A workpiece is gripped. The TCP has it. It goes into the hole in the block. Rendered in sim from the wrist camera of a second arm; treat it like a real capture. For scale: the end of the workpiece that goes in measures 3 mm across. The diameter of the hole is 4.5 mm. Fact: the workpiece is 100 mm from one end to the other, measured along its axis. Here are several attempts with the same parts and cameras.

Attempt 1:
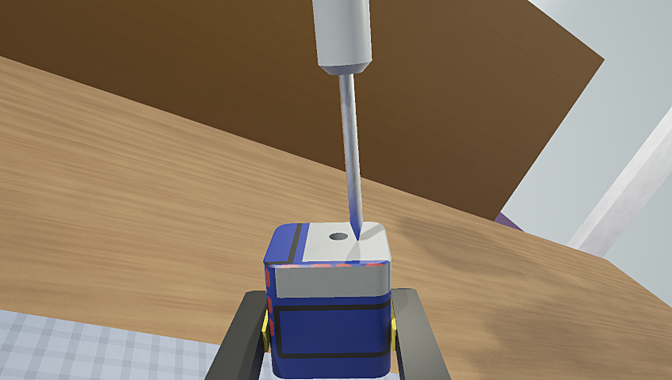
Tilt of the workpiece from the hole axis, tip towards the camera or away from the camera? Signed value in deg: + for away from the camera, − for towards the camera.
4
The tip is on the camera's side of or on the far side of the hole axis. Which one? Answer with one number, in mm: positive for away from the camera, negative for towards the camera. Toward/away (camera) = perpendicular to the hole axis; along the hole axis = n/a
-2.8

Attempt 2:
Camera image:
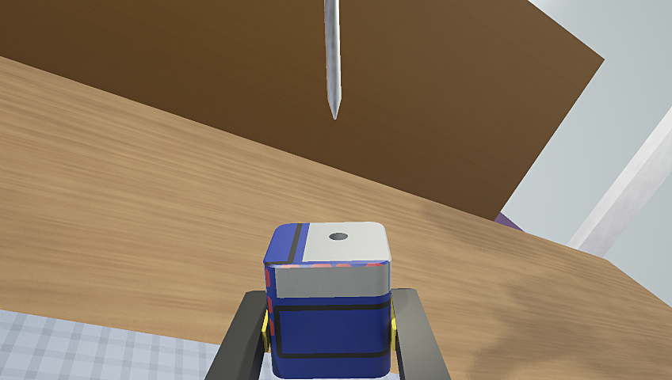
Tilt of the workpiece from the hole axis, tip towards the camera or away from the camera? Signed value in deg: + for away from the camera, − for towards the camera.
0
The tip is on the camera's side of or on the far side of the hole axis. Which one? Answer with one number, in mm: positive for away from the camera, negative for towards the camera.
0.0

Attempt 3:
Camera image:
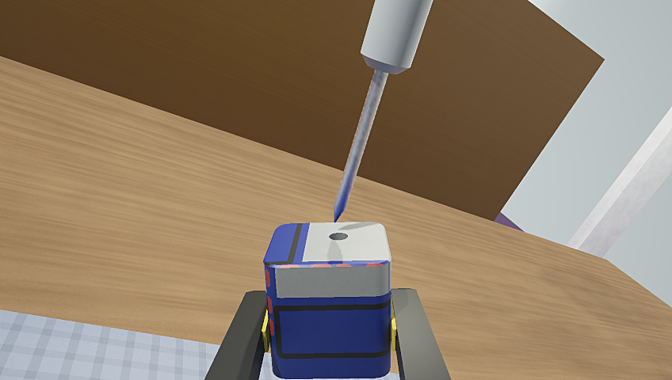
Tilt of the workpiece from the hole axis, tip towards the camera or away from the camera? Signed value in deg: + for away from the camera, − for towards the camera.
8
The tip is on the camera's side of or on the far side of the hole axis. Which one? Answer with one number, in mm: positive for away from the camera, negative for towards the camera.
3.1

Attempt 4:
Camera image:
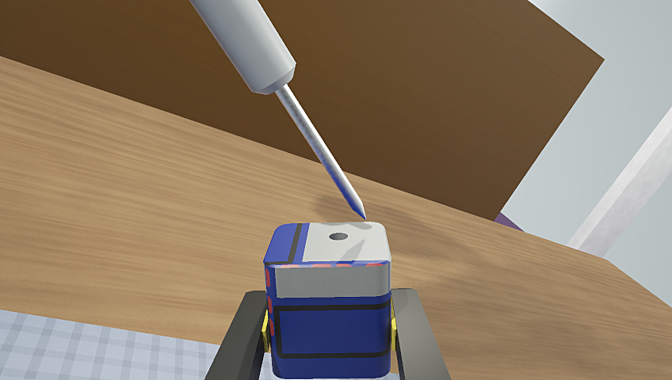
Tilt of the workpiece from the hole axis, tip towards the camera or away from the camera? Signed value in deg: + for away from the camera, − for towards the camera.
13
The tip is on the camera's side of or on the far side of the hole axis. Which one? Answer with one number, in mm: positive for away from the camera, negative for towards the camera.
3.1

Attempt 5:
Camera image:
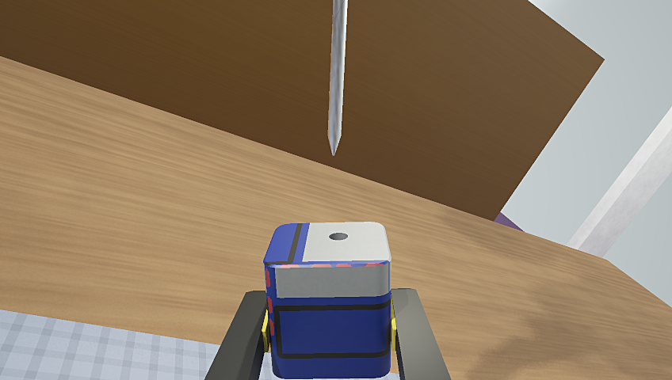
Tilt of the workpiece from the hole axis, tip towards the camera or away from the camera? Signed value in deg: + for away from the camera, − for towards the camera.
-2
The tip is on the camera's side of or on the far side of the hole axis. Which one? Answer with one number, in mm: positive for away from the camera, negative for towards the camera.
1.3

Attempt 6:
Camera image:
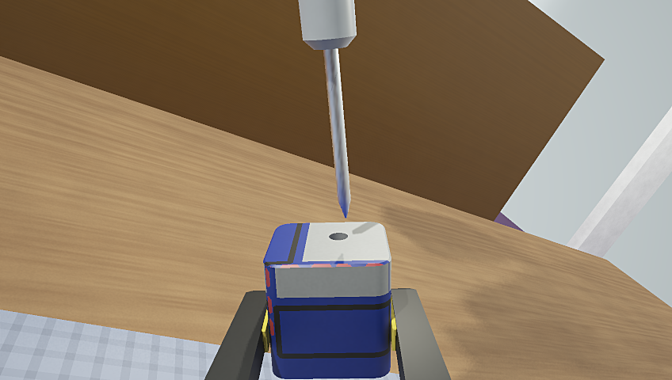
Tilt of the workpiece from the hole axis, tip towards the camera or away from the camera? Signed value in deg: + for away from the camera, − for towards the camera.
4
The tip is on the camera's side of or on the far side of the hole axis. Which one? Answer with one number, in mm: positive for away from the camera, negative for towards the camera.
-1.0

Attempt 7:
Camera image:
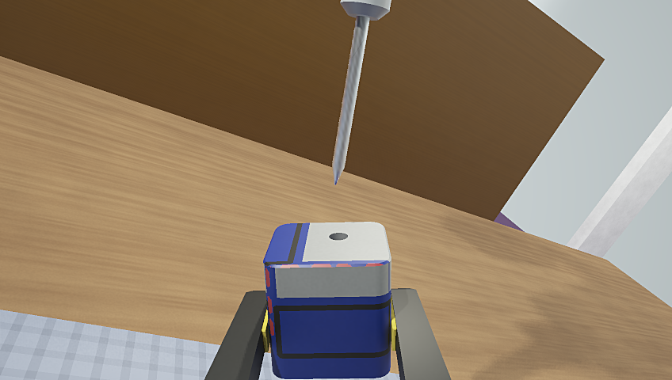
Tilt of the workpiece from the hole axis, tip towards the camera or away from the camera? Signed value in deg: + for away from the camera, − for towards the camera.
-4
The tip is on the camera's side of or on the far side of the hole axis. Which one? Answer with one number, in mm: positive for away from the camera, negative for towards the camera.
3.3
